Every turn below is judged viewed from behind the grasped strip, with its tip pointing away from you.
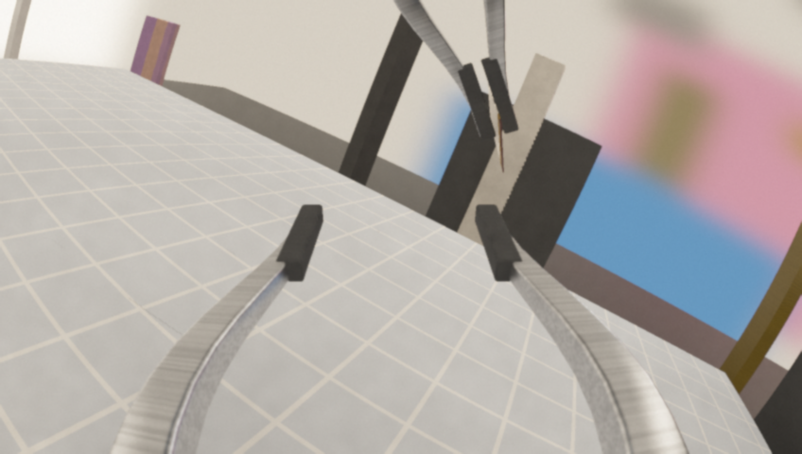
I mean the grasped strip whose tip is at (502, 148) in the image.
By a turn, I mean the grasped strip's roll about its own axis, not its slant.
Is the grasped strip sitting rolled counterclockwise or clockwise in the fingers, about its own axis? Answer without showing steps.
Counterclockwise

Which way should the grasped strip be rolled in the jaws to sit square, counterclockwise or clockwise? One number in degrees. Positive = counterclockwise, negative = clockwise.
-13
